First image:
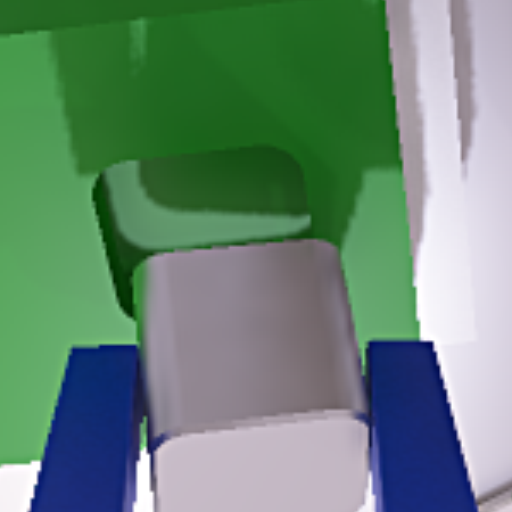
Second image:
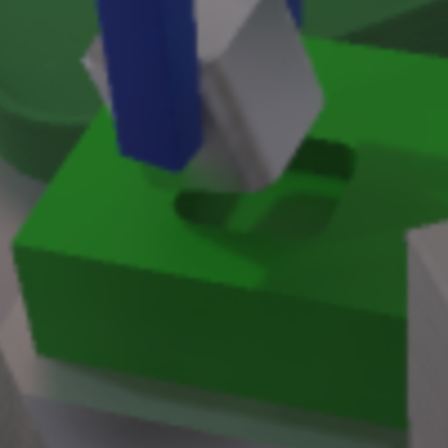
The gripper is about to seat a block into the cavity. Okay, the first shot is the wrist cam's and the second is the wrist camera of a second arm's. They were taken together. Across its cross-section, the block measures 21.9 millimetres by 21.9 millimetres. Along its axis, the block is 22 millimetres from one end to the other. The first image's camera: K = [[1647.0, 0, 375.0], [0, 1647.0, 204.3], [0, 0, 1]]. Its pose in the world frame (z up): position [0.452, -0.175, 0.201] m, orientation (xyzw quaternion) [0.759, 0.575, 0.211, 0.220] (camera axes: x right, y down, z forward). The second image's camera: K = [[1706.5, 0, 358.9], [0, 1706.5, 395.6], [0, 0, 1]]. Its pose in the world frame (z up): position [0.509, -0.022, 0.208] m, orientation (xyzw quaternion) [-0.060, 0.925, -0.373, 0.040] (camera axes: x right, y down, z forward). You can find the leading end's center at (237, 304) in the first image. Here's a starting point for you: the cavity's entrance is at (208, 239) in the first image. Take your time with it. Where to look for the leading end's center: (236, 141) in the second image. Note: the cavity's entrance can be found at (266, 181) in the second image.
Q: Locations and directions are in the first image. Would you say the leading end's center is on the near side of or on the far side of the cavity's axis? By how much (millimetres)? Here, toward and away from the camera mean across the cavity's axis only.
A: 2.3 mm to the far side
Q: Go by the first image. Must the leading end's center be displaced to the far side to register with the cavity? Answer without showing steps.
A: no
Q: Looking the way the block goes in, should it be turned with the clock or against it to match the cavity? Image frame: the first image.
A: Against it
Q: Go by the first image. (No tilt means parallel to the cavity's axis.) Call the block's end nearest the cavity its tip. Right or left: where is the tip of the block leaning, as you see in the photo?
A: left
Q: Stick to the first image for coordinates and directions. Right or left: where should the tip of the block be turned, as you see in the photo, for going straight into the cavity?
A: right
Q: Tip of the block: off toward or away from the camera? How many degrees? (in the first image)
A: Toward, 15°
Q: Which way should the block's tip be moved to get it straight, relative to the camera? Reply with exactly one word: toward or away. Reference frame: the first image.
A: away
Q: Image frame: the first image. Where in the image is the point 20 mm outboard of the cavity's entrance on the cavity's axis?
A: (205, 357)
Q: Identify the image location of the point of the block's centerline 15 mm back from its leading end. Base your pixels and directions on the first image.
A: (254, 423)
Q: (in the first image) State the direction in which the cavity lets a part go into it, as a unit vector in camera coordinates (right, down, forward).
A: [-0.07, -0.58, 0.81]
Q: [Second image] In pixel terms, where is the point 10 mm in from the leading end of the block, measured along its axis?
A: (210, 84)
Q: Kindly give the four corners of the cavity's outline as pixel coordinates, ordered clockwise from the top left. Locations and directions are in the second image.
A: (219, 122), (366, 146), (317, 245), (163, 217)
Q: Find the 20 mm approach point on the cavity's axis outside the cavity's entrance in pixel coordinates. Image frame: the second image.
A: (256, 65)
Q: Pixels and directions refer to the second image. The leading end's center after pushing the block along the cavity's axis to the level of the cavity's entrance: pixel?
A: (241, 190)
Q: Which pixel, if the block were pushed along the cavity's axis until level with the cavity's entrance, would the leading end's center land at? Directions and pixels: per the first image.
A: (237, 256)
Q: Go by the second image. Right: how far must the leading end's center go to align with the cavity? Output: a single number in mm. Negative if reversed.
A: 3.7
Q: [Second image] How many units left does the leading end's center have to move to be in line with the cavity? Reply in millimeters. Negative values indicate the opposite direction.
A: -3.7
